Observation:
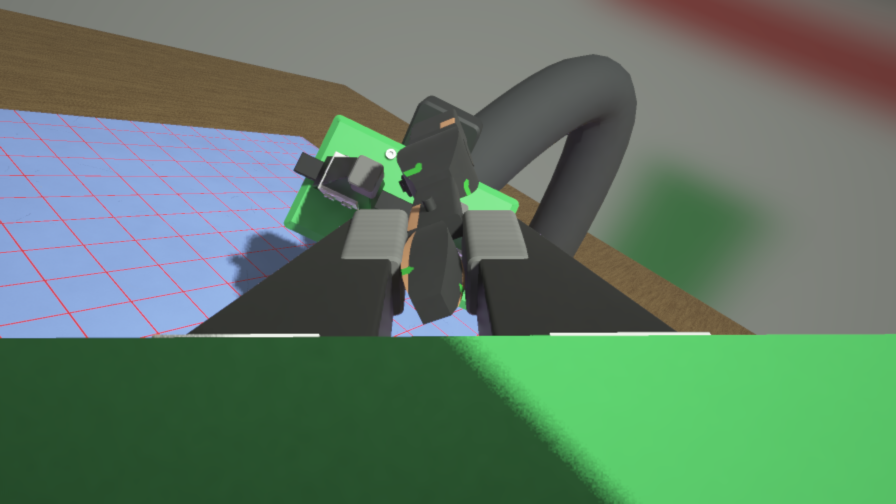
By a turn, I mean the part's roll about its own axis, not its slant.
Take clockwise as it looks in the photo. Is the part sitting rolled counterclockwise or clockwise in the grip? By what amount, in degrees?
22° counterclockwise

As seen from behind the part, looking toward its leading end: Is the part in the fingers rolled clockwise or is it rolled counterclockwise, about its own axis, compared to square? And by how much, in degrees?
22° counterclockwise

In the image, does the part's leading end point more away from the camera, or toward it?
Away
